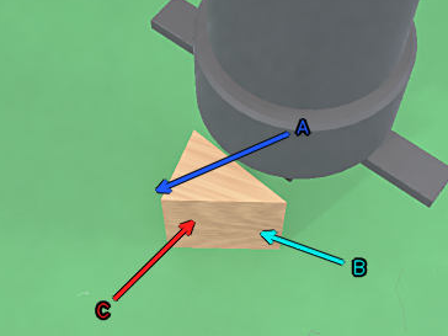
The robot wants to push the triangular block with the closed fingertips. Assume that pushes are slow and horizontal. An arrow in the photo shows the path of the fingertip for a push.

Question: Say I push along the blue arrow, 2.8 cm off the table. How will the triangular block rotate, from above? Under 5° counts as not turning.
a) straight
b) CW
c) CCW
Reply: c
